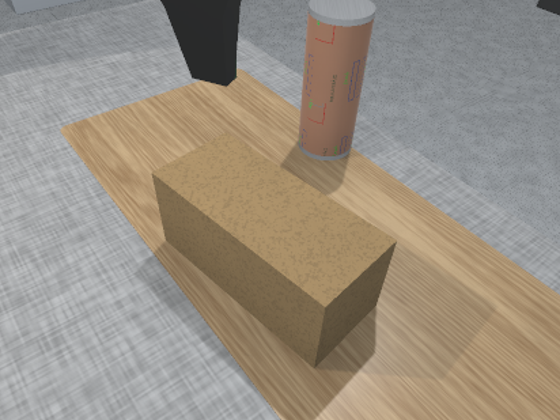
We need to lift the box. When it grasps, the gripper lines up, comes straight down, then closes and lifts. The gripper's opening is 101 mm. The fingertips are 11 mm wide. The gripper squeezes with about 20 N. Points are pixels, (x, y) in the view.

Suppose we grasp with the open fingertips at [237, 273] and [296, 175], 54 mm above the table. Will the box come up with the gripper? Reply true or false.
true
